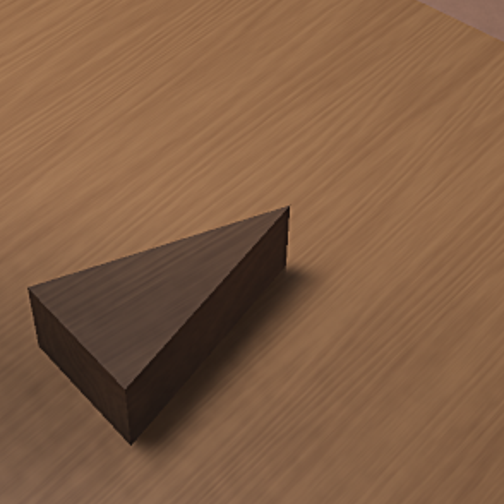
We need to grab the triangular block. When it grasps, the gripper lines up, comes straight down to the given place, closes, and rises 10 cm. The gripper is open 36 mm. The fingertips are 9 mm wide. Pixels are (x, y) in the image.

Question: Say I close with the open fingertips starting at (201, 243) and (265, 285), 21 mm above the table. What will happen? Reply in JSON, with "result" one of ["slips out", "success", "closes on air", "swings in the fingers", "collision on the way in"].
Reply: {"result": "success"}
